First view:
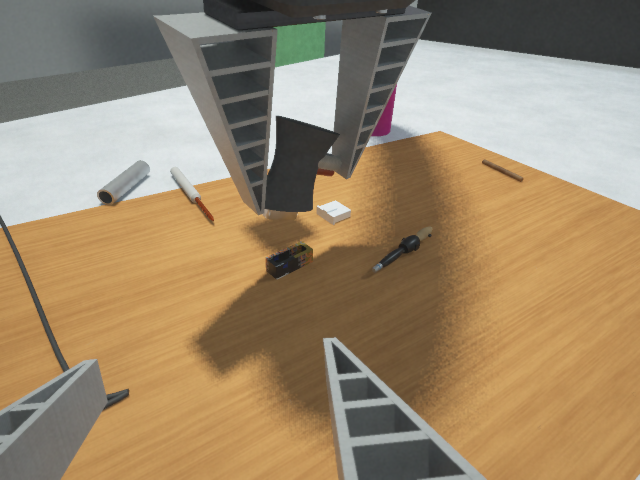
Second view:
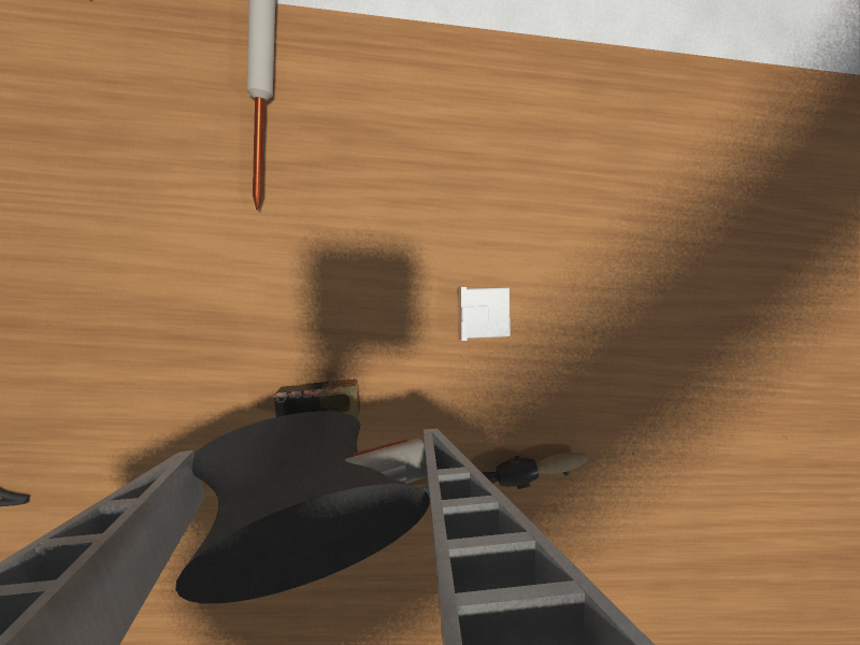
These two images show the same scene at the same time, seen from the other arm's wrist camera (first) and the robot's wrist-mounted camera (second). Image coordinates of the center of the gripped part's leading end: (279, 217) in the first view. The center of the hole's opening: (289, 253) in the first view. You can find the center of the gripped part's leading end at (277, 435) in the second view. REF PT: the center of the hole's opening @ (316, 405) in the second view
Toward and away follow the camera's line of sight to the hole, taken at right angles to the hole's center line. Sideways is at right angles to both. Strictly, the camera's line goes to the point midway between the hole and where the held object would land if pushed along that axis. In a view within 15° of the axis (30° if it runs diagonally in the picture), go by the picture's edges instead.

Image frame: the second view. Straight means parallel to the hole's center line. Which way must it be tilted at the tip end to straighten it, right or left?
right
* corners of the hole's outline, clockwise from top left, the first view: (270, 258), (301, 244), (307, 249), (277, 263)
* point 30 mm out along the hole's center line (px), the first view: (289, 212)
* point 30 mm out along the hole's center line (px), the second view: (299, 437)
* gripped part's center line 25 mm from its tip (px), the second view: (291, 470)
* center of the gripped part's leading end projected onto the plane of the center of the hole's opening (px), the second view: (297, 404)
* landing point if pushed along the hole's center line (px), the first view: (280, 256)
